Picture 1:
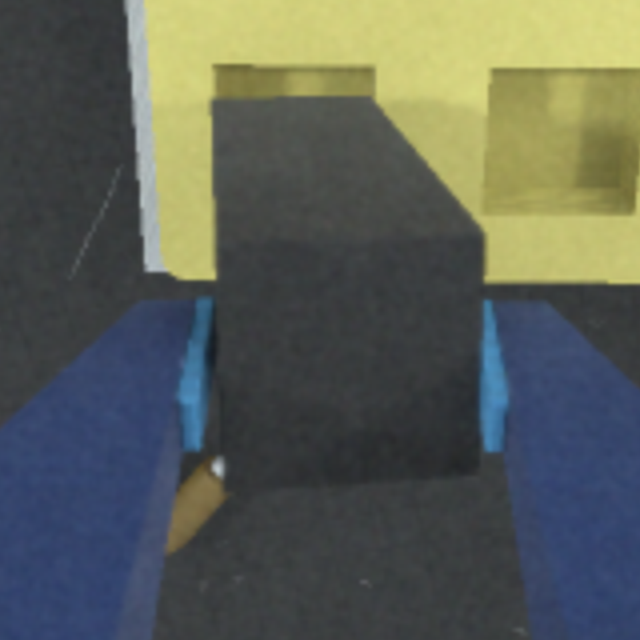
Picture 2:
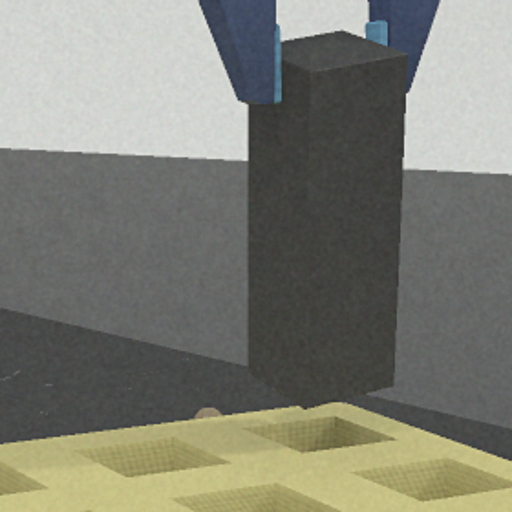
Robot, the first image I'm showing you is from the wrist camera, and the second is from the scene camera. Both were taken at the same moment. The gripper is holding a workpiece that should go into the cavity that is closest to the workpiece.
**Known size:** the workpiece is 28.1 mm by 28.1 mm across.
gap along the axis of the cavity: 14.6 mm
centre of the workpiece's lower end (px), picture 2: (319, 380)
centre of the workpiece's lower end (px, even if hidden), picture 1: (291, 173)
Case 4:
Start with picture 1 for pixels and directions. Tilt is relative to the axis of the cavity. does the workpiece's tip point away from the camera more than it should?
yes
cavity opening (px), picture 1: (295, 141)
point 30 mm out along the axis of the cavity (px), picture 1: (287, 205)
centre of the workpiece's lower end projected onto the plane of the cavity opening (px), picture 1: (295, 144)
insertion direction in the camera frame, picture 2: [0.01, 0.95, 0.30]
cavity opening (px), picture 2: (319, 433)
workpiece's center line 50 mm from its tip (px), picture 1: (317, 256)
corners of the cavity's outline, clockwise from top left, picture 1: (212, 64), (375, 66), (372, 214), (218, 212)
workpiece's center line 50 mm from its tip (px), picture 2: (323, 201)
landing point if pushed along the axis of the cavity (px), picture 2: (318, 433)
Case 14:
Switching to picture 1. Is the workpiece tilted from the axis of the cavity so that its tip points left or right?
left
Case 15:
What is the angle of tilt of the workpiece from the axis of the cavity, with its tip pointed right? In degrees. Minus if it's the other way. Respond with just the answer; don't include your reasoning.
-6
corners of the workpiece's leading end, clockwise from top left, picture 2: (249, 373), (334, 352), (391, 386), (304, 409)
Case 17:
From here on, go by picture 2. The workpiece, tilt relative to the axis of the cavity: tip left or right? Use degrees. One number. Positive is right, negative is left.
+1
